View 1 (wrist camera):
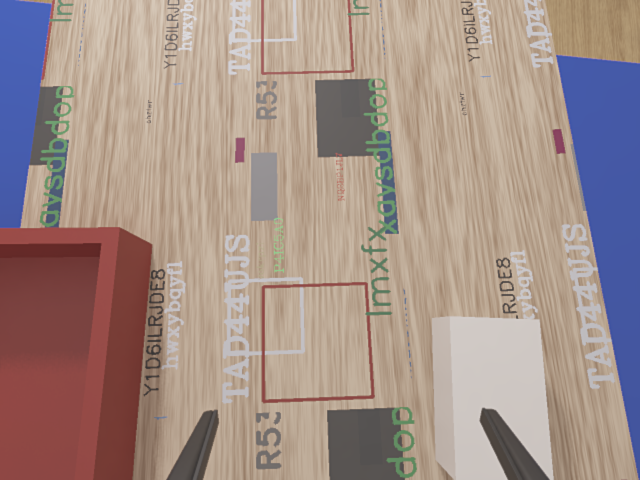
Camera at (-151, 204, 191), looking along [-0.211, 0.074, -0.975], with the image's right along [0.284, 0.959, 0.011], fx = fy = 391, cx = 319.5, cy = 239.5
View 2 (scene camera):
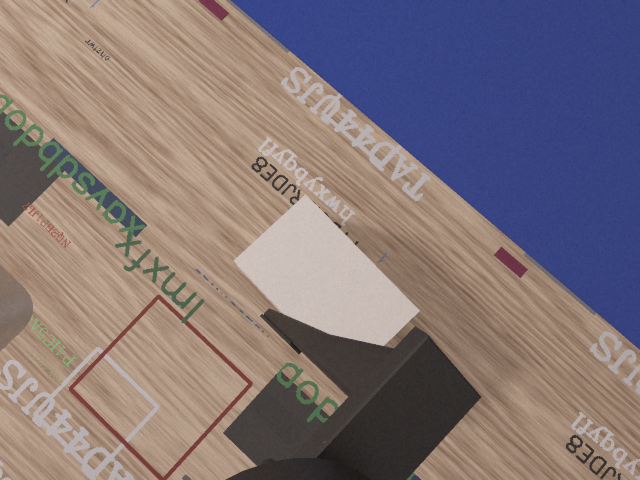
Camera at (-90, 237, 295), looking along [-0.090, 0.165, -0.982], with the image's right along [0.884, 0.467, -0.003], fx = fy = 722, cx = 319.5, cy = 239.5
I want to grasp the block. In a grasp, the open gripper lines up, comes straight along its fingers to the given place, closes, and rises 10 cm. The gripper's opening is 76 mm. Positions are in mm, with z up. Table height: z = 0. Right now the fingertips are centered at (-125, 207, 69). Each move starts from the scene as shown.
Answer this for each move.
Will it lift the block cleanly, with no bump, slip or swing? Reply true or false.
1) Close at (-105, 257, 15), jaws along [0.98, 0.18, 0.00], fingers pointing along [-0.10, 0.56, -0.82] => false
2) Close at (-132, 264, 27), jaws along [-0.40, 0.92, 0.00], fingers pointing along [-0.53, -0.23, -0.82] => false
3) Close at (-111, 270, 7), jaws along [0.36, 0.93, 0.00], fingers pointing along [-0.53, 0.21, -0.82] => true
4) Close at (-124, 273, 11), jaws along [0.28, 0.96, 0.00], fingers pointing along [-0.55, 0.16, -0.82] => true
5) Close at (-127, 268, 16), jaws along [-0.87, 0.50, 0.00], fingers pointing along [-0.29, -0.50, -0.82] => false
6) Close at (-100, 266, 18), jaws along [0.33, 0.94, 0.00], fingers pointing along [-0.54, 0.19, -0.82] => true
